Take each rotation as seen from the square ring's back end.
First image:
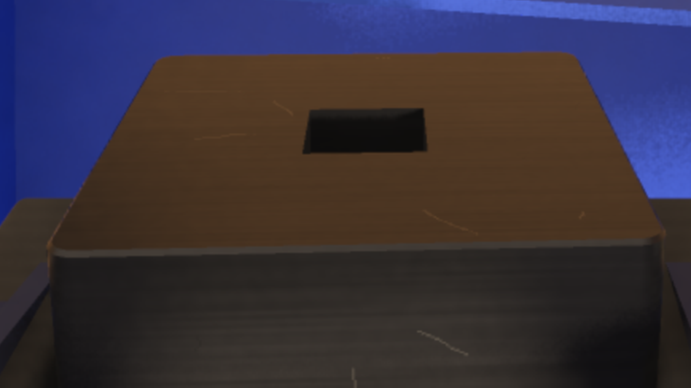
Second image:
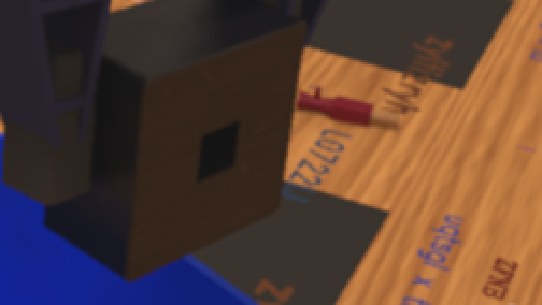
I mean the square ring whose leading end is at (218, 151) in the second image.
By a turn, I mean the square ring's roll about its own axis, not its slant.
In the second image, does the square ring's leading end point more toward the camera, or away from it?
Toward

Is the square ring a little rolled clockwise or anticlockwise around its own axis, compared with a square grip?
Clockwise

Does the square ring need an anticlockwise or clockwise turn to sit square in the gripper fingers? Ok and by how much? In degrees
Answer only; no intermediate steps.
4° anticlockwise
